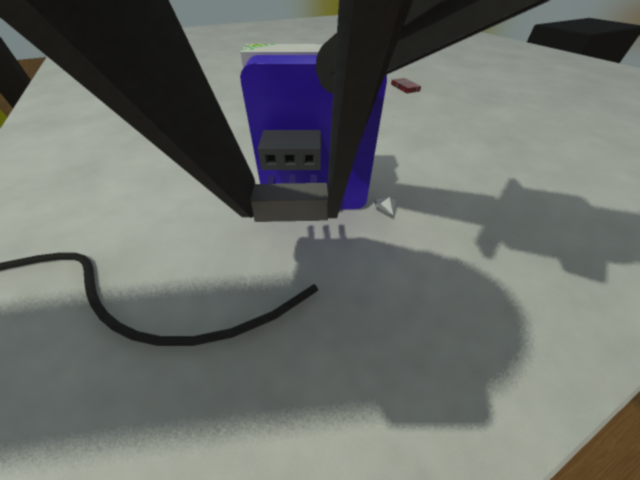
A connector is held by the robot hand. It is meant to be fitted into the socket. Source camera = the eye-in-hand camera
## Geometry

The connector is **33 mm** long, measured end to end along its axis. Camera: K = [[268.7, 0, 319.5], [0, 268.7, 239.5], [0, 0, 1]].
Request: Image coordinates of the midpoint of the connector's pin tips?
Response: (292, 177)
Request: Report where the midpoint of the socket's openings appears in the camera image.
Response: (290, 159)
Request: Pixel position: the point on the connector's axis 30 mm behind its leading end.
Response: (290, 208)
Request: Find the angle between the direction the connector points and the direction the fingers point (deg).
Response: 55 degrees
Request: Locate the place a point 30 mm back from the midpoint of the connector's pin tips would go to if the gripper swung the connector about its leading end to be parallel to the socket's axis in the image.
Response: (289, 211)
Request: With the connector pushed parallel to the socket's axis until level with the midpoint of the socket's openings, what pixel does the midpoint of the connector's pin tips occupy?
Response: (294, 159)
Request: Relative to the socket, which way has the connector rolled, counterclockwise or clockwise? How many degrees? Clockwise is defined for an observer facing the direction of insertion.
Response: 0 degrees
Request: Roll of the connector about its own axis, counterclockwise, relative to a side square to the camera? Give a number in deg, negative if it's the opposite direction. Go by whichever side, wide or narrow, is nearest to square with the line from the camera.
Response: 7
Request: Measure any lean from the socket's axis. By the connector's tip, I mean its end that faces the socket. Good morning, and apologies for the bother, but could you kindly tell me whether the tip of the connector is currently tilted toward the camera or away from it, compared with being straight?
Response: Away
